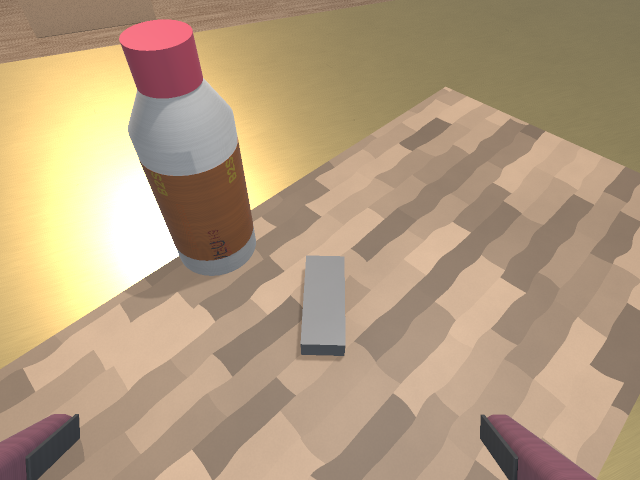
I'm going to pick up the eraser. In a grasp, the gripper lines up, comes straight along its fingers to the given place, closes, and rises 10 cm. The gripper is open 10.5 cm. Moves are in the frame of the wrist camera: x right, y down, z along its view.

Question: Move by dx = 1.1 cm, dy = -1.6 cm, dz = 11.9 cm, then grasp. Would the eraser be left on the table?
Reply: No
